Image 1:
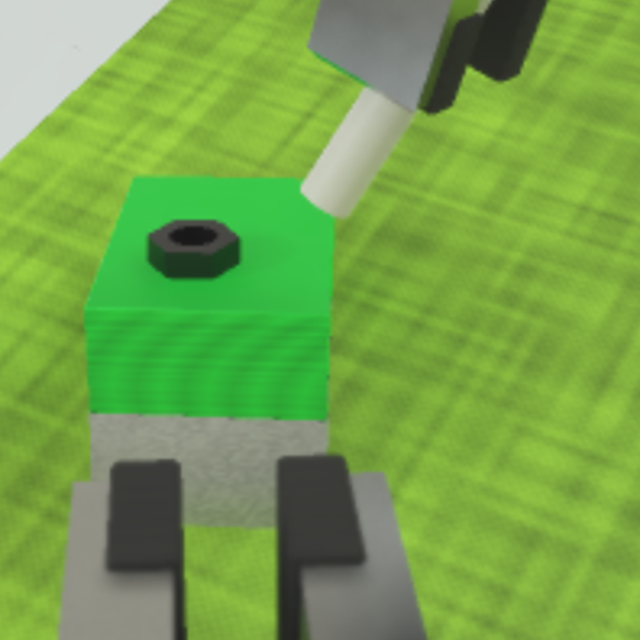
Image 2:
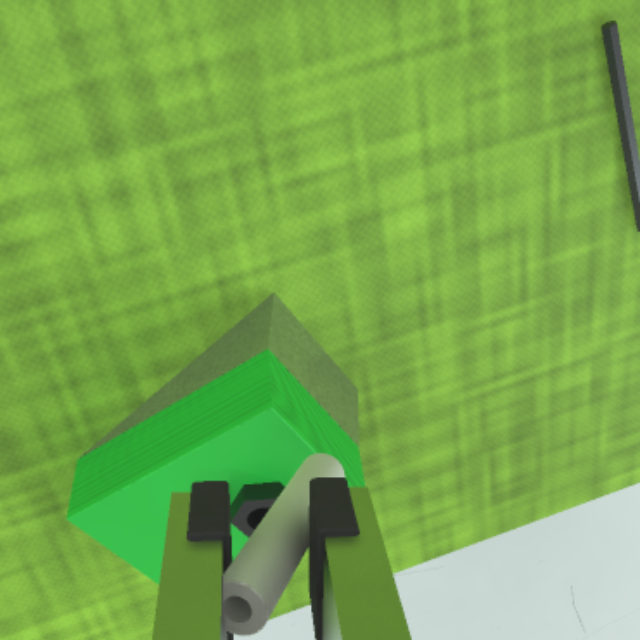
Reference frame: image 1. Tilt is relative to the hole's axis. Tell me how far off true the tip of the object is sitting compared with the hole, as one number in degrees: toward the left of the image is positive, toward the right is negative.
31°
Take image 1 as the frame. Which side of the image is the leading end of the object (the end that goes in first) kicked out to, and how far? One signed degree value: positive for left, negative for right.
31°
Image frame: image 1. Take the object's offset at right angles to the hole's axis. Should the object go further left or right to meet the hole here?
left
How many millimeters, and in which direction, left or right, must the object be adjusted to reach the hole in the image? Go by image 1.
25.0 mm, left
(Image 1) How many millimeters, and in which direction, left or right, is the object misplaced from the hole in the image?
25.0 mm, right
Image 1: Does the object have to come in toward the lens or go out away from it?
out
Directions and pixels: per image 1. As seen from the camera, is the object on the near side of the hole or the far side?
near
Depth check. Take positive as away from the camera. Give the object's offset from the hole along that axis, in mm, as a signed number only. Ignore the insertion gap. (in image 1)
-35.4
